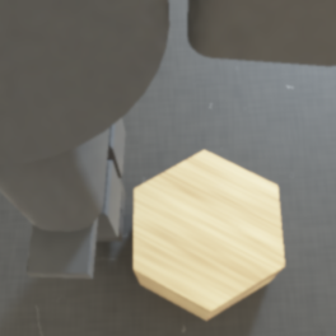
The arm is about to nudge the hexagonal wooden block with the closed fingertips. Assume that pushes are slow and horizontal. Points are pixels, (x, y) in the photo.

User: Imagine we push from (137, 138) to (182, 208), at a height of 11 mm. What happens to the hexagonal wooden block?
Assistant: It slides along with almost no turn.
